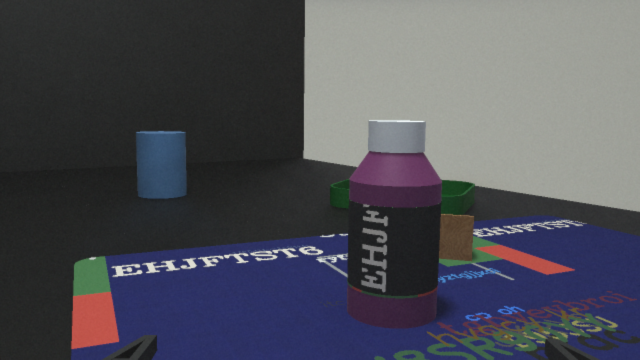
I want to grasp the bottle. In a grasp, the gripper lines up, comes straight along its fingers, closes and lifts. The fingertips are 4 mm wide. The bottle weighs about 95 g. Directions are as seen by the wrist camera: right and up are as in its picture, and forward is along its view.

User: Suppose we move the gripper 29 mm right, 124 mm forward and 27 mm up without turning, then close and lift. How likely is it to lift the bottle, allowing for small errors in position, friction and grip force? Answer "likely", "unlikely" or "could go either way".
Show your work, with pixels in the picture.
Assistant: Open fingertips: [292, 210] and [497, 212]
Their height above the table: 53 mm
Way in: clear.
The fingers overlap it by 17 mm from their tips.
Width at the pads: 43 mm
Once gripped, the pads press on it about 15° from head-on.
Weight: about 95 g
Center of mass: [393, 230]
The pads can hold that.
Answer: likely

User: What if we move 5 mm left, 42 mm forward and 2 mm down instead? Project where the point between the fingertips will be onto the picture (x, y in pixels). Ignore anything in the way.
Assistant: [328, 312]

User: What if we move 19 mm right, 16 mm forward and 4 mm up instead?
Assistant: [414, 313]

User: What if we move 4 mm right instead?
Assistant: [367, 343]

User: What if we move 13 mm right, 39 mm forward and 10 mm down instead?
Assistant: [384, 337]

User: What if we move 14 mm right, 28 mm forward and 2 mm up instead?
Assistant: [391, 310]

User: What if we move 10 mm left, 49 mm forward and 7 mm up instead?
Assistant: [316, 281]

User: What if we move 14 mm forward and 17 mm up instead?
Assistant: [348, 271]
